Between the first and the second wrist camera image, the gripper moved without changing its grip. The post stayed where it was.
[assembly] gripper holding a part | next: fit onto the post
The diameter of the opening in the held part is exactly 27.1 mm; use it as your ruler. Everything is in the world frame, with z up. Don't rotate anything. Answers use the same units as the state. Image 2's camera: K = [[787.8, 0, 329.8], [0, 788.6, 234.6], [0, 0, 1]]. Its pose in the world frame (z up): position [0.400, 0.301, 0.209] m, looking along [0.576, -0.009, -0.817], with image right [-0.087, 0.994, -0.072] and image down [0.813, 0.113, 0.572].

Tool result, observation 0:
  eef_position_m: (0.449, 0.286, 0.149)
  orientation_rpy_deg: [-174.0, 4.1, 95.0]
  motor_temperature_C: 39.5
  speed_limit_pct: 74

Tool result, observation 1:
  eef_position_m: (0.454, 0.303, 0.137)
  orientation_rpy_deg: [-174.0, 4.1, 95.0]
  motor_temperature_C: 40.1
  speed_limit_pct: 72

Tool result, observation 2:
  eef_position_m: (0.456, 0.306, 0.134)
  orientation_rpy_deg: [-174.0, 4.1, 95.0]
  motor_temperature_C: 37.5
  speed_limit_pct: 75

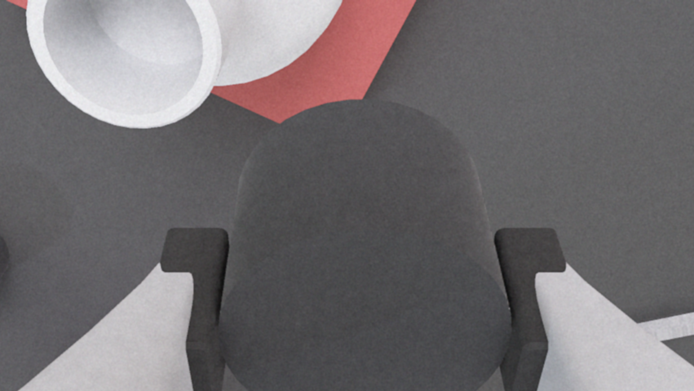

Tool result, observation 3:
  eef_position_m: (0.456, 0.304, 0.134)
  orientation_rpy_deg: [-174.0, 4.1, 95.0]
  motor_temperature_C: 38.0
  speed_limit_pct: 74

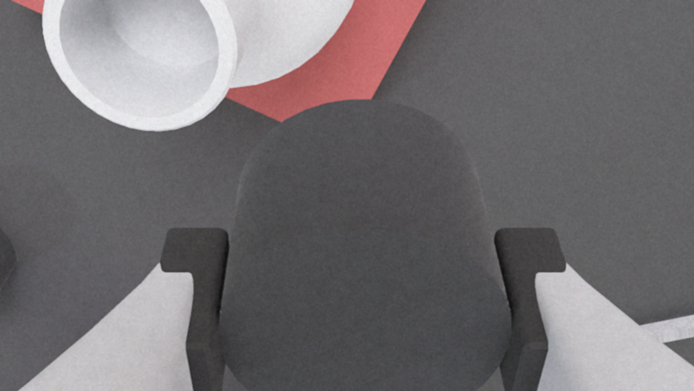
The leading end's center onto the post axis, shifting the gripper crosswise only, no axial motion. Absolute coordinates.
(0.445, 0.272, 0.134)

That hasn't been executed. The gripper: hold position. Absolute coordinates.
(0.456, 0.304, 0.134)

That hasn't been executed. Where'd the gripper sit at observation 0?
(0.449, 0.286, 0.149)
